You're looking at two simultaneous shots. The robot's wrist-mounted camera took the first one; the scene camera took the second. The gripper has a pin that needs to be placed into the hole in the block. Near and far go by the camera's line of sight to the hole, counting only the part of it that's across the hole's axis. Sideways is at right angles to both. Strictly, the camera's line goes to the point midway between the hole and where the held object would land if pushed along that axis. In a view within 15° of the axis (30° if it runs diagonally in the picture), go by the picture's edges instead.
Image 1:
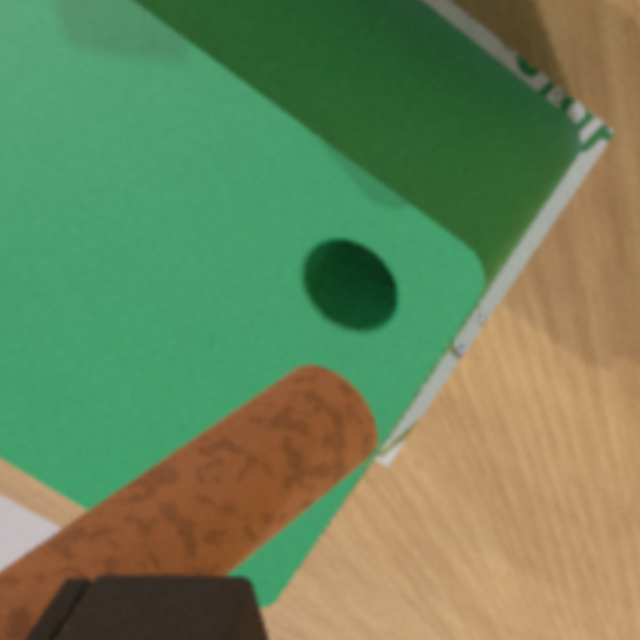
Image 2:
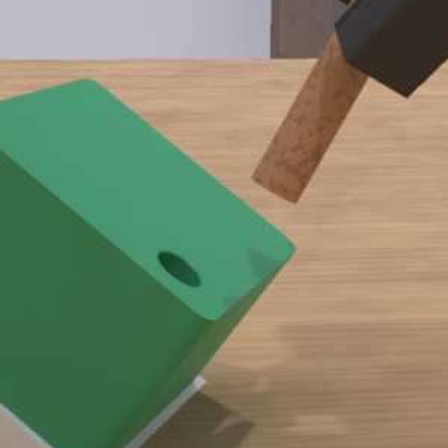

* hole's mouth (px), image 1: (349, 287)
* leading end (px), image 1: (330, 415)
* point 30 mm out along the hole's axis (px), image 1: (193, 458)
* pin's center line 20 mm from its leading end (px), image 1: (138, 560)
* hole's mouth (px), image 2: (180, 268)
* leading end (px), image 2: (273, 190)
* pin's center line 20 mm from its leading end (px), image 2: (335, 82)
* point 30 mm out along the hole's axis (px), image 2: (281, 133)
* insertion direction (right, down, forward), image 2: [-0.56, 0.75, 0.35]
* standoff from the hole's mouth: 24 mm
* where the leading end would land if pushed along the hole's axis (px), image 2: (192, 297)
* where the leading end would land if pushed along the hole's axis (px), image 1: (432, 286)

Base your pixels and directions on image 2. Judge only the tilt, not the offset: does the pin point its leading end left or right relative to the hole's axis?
right

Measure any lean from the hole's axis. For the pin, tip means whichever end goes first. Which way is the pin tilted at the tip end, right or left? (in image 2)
Right

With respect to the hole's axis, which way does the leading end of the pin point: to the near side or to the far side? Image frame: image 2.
near side

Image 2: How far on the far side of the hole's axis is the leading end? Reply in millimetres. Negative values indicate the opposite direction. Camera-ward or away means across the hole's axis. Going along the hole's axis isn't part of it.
-7

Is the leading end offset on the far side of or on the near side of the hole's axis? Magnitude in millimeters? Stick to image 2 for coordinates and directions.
near side, 7 mm

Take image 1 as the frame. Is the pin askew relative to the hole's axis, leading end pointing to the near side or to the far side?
near side

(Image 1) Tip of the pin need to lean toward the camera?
No
